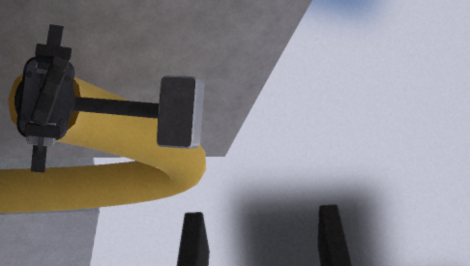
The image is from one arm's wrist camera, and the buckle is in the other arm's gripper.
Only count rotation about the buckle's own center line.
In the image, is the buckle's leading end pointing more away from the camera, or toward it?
Toward
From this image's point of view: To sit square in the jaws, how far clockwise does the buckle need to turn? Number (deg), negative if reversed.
-13
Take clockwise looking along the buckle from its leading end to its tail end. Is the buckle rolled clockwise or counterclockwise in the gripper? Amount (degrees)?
13 degrees clockwise
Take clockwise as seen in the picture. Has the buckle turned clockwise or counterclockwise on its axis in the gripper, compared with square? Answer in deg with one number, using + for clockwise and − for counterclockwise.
+13
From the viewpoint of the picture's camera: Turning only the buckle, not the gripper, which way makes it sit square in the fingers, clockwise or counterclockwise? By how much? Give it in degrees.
13 degrees counterclockwise
